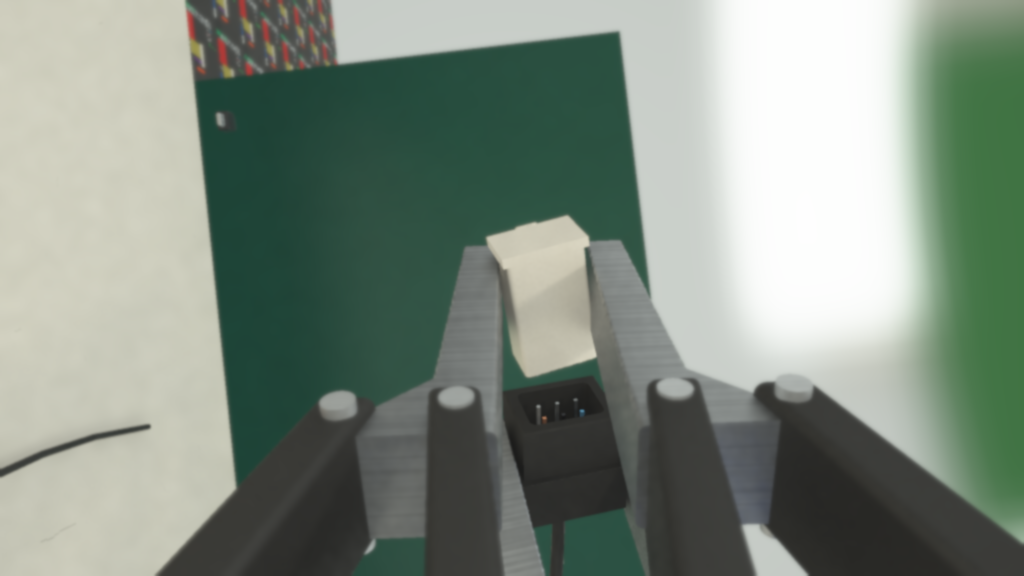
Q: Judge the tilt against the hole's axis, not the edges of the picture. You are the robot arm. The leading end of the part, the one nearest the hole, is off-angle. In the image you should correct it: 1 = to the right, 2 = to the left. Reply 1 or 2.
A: 2
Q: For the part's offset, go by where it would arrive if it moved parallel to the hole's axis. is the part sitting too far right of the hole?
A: no
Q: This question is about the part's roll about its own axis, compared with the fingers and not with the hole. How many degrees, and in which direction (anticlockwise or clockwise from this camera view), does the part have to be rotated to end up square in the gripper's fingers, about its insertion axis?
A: 15.7°, clockwise
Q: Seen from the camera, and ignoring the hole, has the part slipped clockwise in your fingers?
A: No
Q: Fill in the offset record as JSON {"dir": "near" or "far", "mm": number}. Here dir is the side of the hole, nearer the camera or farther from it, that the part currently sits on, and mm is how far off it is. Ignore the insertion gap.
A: {"dir": "far", "mm": 3}
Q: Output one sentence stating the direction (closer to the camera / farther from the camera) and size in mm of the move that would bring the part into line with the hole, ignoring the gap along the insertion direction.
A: Move it 3 mm closer to the camera.
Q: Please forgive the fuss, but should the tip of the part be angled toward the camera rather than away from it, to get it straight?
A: Yes
